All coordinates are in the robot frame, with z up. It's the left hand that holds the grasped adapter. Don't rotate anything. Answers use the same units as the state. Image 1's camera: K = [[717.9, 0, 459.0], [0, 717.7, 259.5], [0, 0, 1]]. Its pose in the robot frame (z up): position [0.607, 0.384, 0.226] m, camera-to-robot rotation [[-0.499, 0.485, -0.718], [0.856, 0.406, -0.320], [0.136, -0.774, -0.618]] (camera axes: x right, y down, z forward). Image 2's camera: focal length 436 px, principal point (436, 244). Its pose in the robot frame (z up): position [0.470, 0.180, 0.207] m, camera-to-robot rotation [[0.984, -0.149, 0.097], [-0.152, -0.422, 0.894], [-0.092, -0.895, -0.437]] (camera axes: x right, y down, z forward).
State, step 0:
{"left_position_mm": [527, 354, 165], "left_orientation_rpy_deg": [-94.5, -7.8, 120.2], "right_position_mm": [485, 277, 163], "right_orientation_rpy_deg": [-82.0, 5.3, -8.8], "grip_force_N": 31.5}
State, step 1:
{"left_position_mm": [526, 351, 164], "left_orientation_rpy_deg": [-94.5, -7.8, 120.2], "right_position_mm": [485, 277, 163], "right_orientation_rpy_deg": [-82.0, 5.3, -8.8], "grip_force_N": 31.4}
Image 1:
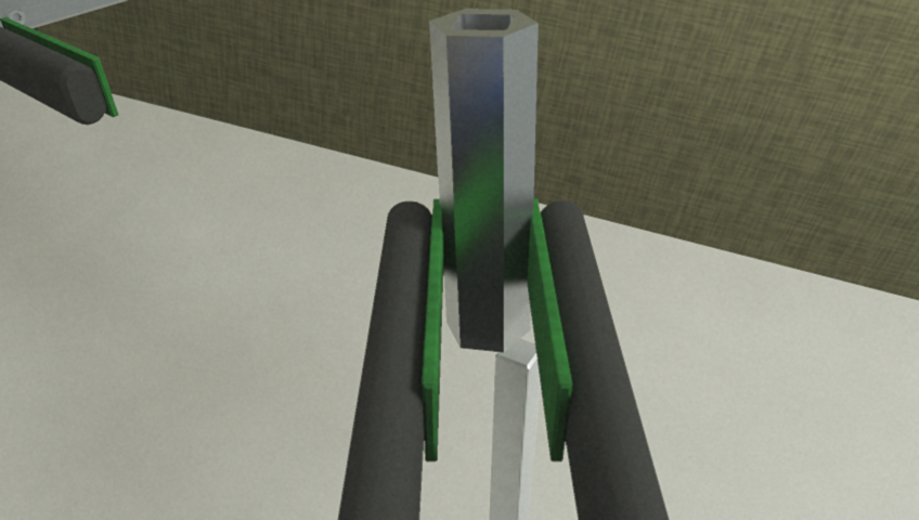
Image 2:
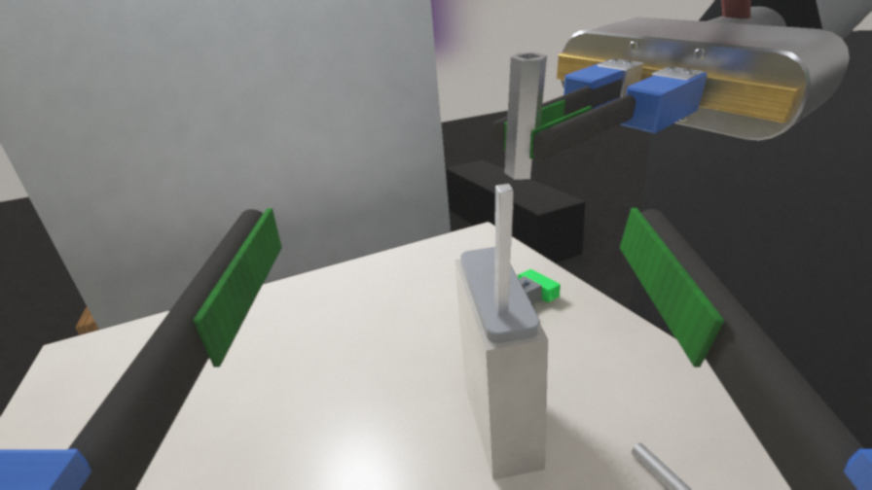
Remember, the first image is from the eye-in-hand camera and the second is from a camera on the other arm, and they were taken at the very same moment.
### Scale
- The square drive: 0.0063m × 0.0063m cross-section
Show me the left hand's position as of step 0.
[527, 354, 165]
